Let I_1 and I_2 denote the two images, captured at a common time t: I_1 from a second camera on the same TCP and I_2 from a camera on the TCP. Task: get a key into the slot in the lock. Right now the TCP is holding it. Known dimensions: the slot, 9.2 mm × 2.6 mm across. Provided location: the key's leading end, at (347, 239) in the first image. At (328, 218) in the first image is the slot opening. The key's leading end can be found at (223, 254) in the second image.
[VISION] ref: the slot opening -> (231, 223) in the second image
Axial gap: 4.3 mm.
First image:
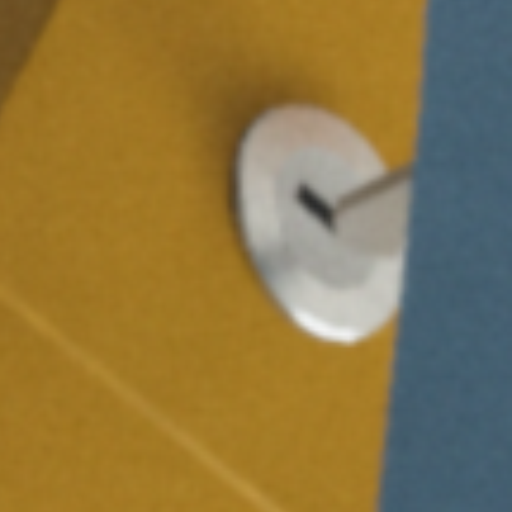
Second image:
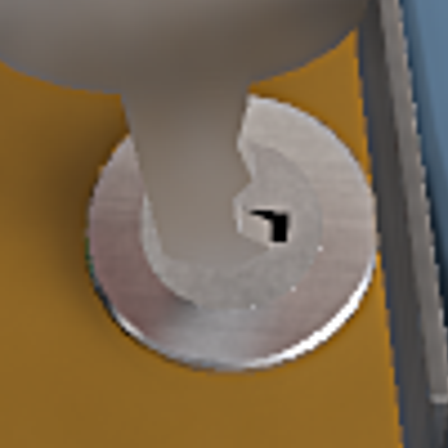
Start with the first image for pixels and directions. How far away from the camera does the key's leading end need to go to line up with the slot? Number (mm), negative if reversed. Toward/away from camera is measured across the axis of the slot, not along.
3.7
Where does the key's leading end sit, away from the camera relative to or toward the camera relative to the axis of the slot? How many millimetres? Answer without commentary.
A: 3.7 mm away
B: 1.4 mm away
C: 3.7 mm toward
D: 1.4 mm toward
C
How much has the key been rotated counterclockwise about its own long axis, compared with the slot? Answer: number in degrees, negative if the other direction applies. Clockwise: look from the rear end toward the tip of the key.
8
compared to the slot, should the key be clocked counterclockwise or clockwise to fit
clockwise
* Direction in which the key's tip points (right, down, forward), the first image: [-0.68, 0.35, 0.64]
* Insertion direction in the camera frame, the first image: [-0.72, 0.31, 0.62]
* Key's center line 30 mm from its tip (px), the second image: (185, 71)
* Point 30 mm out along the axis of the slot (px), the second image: (222, 46)
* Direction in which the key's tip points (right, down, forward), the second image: [0.07, 0.57, 0.82]
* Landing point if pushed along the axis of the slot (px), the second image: (224, 275)
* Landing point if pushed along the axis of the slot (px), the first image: (316, 252)
